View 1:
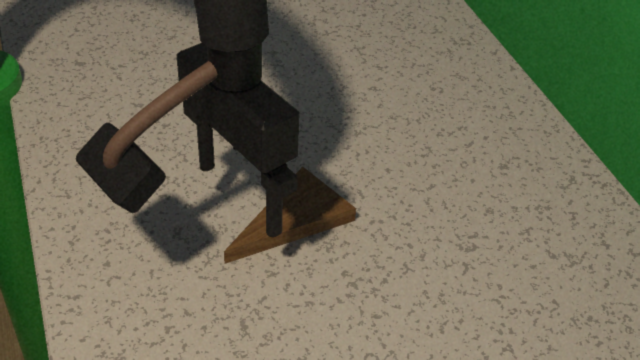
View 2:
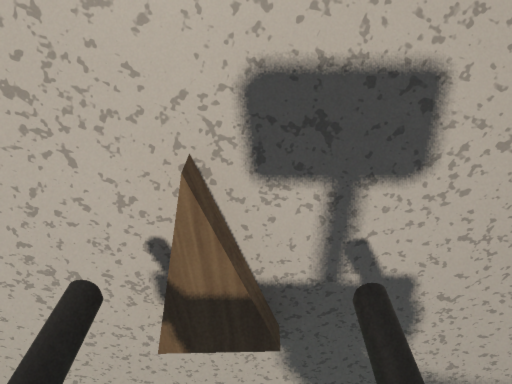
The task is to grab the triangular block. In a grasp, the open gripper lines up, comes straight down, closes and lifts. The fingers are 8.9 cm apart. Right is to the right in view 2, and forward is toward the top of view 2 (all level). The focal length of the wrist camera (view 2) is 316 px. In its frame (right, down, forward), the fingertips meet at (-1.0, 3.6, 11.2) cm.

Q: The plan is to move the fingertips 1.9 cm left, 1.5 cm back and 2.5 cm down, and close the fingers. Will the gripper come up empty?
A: Yes.

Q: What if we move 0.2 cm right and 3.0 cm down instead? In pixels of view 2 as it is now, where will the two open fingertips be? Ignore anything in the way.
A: (134, 236) and (340, 238)

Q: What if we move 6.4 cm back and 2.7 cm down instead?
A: (155, 329) and (320, 331)

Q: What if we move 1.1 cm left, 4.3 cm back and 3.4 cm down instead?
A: (129, 293) and (301, 295)

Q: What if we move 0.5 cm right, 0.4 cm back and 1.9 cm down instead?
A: (135, 261) and (351, 263)

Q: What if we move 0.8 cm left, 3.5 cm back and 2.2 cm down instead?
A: (125, 302) and (313, 304)

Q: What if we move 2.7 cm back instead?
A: (120, 335) and (341, 338)
